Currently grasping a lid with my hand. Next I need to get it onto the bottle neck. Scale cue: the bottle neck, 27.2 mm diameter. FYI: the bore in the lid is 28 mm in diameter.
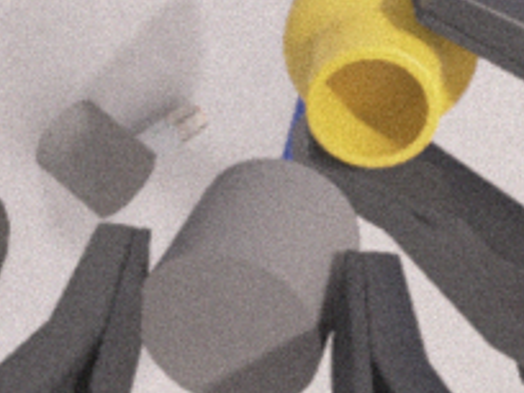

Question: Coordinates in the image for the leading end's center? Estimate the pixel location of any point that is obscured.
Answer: [278, 230]
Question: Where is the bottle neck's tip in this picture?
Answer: [372, 109]
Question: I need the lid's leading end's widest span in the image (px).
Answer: 167 px
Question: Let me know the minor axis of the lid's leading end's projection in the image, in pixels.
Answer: 134 px
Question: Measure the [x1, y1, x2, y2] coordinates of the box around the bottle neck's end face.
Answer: [307, 49, 438, 165]
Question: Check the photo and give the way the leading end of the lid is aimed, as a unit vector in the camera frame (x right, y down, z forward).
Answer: [0.30, -0.47, 0.83]
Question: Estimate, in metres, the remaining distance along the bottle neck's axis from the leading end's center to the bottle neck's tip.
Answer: 0.029 m
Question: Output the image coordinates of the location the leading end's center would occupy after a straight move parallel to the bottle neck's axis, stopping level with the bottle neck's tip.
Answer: [297, 154]
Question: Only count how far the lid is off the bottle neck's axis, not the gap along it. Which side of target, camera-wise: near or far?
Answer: Far.
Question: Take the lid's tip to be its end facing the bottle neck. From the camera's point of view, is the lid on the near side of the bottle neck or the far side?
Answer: The far side.
